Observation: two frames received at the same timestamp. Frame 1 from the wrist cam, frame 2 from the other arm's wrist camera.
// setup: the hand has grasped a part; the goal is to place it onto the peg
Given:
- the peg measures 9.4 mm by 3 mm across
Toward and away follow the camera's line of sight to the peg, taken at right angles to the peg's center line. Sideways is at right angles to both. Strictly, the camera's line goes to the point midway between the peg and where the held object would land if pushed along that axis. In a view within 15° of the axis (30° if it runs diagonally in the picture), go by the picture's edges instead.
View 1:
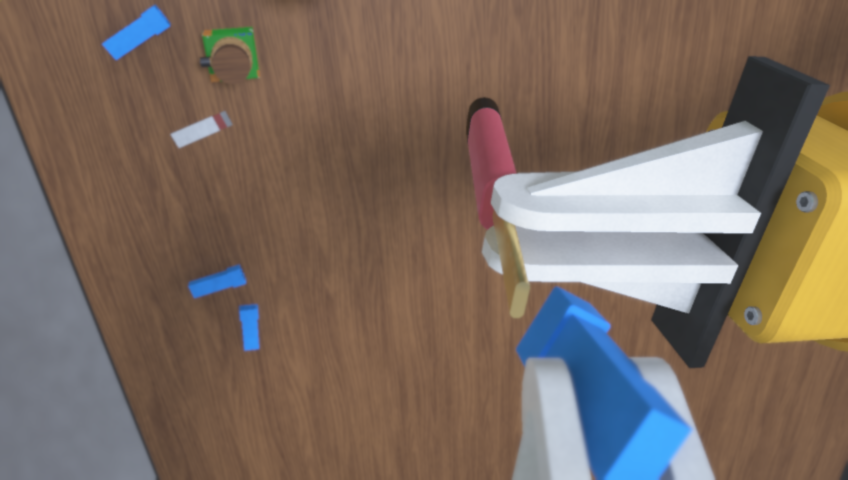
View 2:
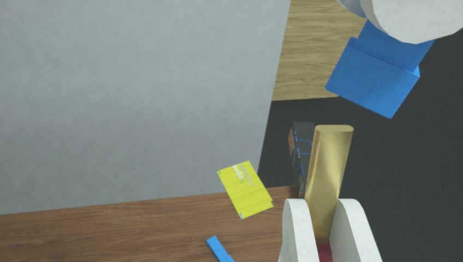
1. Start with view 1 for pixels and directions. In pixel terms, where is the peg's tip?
(519, 300)

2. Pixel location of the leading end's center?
(552, 327)

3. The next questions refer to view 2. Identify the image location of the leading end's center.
(358, 97)

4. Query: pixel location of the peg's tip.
(334, 128)

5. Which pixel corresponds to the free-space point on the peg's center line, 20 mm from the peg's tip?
(349, 50)

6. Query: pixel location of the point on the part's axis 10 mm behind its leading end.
(382, 56)

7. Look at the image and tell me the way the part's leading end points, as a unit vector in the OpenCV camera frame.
[-0.28, 0.78, 0.56]

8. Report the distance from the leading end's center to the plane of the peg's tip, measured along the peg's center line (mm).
11

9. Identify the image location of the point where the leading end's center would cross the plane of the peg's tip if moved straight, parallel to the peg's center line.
(349, 138)

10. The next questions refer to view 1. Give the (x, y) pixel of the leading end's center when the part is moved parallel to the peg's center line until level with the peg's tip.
(543, 293)

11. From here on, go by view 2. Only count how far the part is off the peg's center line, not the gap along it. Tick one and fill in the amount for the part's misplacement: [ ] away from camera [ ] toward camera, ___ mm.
Toward camera, 3 mm

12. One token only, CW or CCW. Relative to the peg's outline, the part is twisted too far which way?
CW

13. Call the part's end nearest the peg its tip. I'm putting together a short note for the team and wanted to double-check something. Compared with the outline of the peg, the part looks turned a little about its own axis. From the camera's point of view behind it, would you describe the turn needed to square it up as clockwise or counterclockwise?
Counterclockwise

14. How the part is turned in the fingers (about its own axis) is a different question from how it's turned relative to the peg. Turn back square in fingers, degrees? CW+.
-30°

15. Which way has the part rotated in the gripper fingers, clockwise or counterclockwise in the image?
Clockwise

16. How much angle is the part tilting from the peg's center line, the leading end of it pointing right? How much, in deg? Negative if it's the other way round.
-17

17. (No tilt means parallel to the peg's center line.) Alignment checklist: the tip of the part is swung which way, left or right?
left

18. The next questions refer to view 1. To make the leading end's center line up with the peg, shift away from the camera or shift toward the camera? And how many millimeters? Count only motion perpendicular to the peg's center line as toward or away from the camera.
1 mm away
